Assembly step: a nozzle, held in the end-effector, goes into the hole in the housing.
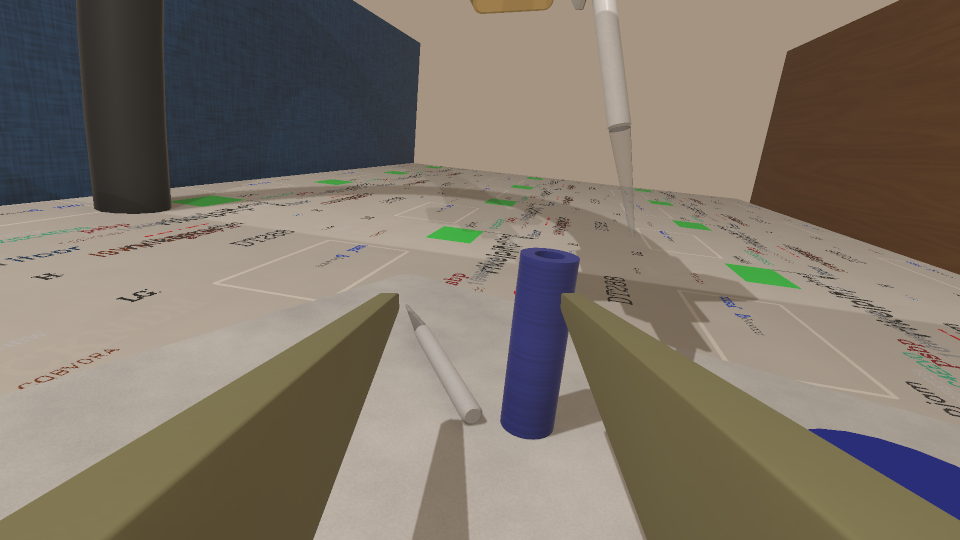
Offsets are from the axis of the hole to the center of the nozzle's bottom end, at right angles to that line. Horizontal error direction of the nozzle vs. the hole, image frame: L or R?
R

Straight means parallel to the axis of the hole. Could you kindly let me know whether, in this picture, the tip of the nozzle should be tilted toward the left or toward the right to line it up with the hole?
The tip should be tilted toward the left.

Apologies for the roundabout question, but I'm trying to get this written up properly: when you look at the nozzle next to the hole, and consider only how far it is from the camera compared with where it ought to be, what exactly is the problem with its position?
It's too far from the camera

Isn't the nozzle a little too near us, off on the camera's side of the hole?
No

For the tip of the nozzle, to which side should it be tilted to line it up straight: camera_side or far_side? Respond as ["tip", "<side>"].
["tip", "far_side"]

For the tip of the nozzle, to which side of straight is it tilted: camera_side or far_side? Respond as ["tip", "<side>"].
["tip", "camera_side"]
